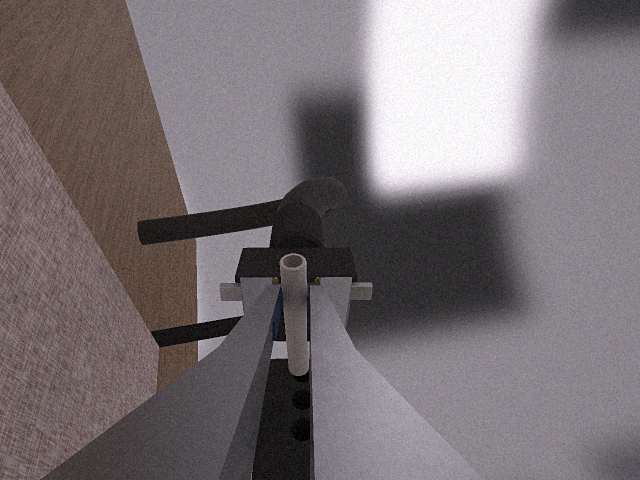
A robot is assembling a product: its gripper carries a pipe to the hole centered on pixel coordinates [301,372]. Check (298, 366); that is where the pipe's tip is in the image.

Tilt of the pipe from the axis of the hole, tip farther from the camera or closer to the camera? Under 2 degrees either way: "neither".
neither
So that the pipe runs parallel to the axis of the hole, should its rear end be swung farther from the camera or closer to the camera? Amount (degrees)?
Closer, 1 degree
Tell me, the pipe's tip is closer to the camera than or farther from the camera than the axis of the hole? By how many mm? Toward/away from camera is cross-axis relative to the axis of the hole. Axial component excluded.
Closer, 5.0 mm
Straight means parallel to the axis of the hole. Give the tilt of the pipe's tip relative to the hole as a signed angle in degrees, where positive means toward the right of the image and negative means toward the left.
+2°
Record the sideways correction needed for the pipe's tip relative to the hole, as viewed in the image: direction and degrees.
Left, 2°
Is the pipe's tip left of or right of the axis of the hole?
Left
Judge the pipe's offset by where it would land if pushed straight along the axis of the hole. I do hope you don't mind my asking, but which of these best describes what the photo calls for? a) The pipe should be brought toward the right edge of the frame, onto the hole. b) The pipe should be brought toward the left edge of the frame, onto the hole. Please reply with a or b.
a
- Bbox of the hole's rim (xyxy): [292, 364, 311, 381]
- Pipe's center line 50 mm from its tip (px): (294, 293)
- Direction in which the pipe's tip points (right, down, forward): [0.01, 0.80, 0.60]
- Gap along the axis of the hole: 13.1 mm
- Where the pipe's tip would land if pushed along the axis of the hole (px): (298, 381)
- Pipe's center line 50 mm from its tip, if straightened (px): (298, 295)
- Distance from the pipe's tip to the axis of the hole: 5.2 mm
